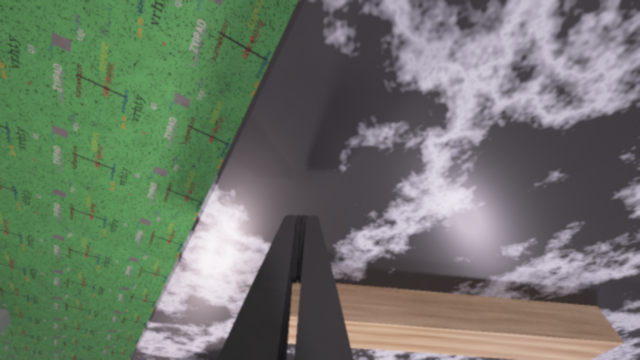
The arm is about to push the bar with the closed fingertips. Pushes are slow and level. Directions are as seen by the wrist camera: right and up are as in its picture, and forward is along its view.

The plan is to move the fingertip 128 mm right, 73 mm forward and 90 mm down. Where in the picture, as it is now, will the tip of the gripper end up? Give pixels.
(483, 328)

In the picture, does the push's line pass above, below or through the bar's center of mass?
Above it

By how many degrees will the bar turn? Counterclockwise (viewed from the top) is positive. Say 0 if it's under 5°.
-7
